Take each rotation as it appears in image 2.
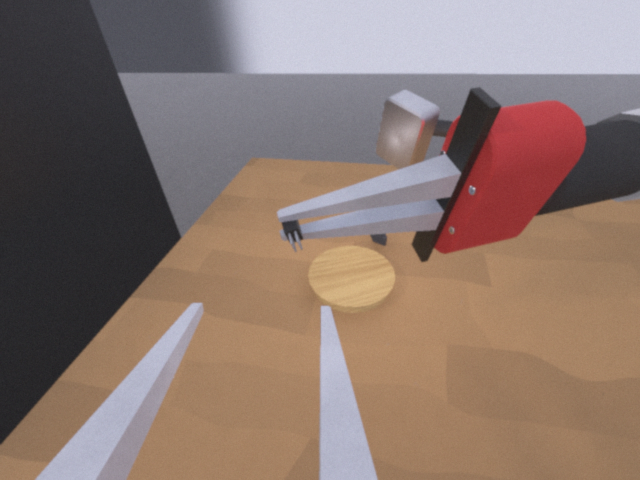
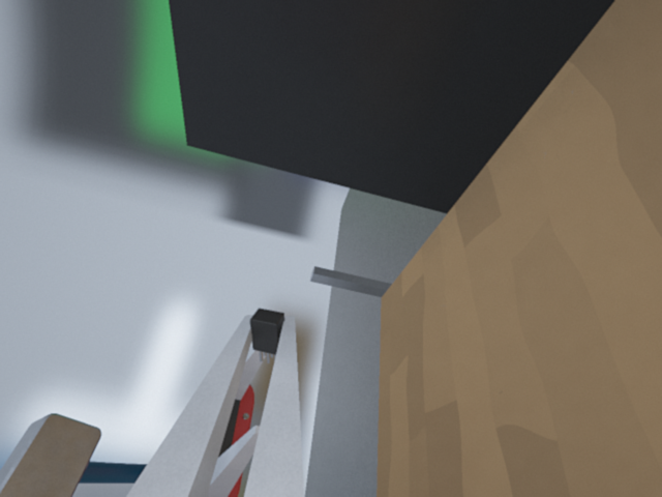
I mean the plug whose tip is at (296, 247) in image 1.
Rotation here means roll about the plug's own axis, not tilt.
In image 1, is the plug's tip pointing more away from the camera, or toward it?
Toward
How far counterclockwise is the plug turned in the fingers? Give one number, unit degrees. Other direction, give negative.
-14.5
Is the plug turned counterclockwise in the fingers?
No
